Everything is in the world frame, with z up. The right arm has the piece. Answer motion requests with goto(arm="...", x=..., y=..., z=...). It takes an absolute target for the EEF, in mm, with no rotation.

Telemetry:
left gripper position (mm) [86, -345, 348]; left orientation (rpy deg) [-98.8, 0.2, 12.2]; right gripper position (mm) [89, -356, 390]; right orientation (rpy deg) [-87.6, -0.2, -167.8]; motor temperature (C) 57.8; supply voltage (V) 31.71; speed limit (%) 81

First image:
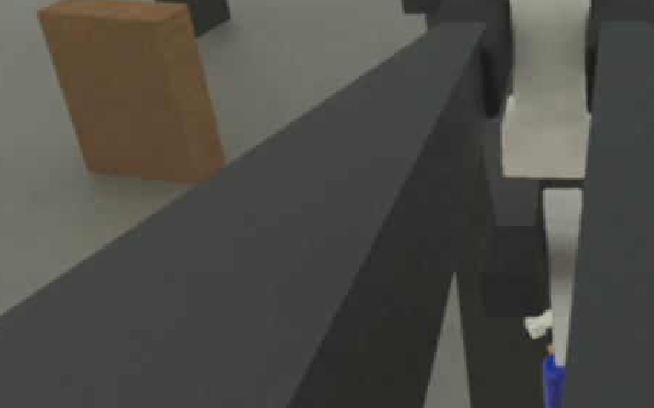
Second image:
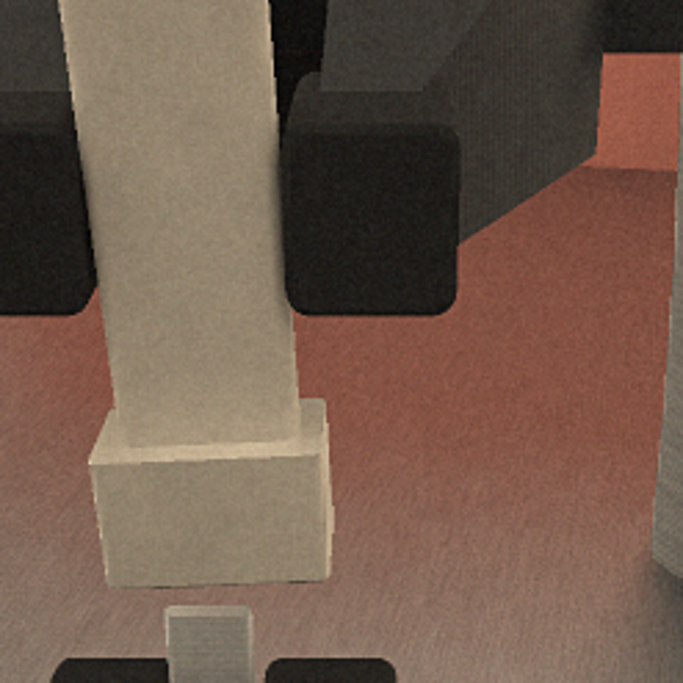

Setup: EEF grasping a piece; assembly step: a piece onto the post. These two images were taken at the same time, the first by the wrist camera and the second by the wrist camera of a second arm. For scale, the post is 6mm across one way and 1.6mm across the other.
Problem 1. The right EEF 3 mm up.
goto(arm="right", x=89, y=-356, z=393)
